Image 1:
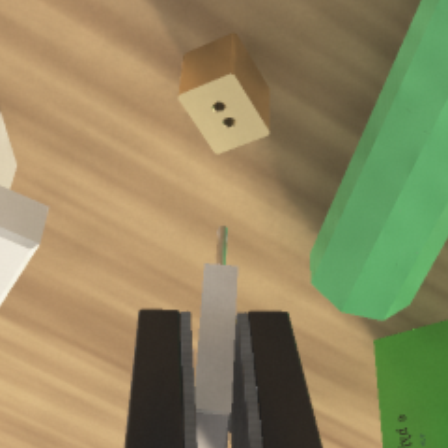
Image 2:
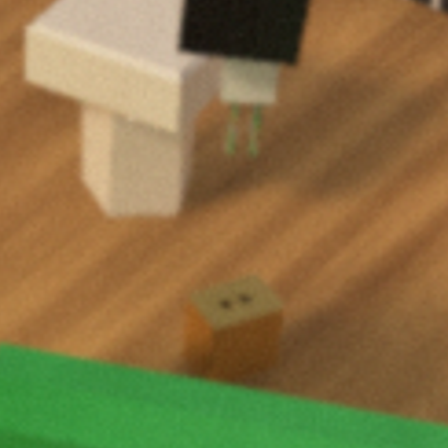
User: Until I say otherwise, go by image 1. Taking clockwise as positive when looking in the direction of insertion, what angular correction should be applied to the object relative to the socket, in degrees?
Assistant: -31°

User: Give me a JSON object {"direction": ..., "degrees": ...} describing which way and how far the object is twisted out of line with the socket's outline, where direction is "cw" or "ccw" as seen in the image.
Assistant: {"direction": "cw", "degrees": 31}

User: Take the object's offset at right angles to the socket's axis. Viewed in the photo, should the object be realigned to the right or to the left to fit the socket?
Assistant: Left

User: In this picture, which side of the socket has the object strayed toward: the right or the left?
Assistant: It has strayed toward the right.

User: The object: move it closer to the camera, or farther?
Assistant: Closer
